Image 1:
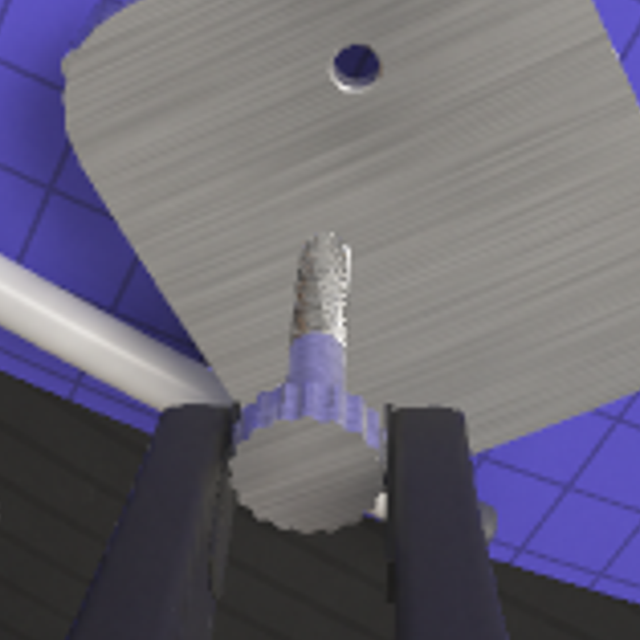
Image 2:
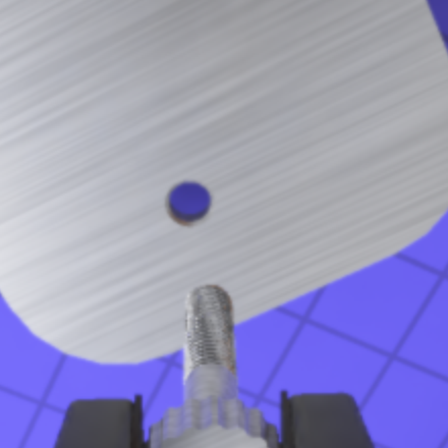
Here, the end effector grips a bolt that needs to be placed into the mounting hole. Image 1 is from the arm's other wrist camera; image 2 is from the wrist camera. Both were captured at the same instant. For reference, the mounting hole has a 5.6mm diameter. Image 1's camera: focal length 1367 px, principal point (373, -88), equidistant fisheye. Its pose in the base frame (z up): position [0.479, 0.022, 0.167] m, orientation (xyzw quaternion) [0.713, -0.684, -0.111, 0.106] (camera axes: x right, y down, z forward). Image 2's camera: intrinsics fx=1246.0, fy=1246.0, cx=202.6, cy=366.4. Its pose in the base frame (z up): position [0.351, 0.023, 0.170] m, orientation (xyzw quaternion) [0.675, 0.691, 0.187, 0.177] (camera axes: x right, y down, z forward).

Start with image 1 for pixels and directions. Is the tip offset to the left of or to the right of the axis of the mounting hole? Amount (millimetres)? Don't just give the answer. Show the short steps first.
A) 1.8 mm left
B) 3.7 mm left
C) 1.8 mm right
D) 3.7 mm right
Tip at (325, 254), mounting hole at (356, 68)
Gap along the axis ≈ 35.7 mm
Pushed straight in, it lands at (338, 95)
Its miss has a component of 15.2 px to the left
Scale that way ≈ 8.45 px/mm
Offset = 15.2 / 8.45 = 1.8 mm
Answer: A

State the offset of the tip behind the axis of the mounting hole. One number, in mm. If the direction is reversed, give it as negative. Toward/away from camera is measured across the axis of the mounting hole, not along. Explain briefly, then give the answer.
Image 1: tip at (325, 254), mounting hole at (356, 68)
Image 2: tip at (208, 304), mounting hole at (190, 203)
Let g be the gap along the axis, d the offset away from image 1's camera, and s the offset to the right in image 1
s ≈ -1.8 mm
In image 1 it looks 17.9 mm out along the axis: 0.41 g + 0.91 d + 0.01 s = 17.9
In image 2 it looks 10.3 mm out along the axis: 0.38 g - 0.92 d - 0.05 s = 10.3
Solving: g = 35.7 mm, d = 3.6 mm
Answer: +3.6

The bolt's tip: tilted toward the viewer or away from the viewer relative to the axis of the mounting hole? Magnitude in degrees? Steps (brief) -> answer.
Tip at (325, 254)
30 mm back along its center line: (308, 456)
If it were straight, that would be at (308, 456)
The difference has a component of 0.0 px toward the viewer
At about 9.68 px/mm, that's 0.0 / 9.68 = 0.0 mm
Its back end leans asin(0.0 / 30) = 0° that way
Answer: 0°
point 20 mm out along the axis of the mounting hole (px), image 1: (351, 146)
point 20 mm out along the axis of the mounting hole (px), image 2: (189, 269)
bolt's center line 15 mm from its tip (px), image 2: (210, 378)
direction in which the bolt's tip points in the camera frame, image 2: [-0.01, -0.50, 0.87]
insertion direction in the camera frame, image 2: [-0.01, -0.50, 0.87]
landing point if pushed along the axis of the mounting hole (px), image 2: (205, 177)
